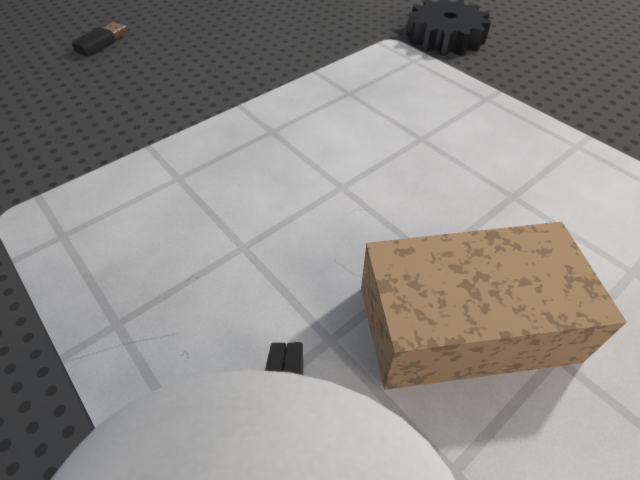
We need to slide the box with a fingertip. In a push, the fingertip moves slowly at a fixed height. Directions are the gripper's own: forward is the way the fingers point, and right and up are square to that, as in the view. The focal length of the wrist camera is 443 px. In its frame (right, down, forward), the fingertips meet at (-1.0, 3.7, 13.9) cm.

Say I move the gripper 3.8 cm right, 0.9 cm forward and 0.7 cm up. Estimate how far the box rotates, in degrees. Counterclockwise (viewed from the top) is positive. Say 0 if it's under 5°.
0

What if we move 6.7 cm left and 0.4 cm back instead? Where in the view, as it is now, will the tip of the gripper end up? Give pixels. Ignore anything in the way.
(65, 367)

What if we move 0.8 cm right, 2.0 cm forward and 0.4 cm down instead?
(312, 341)

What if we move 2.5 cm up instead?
(284, 280)

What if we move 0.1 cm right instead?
(288, 357)
